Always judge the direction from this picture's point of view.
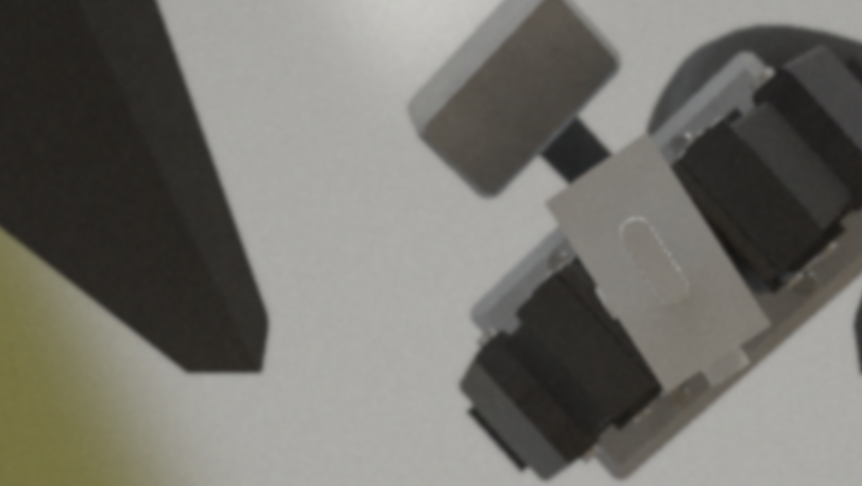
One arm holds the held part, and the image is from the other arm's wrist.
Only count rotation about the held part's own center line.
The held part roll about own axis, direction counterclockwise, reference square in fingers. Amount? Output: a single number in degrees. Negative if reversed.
-9
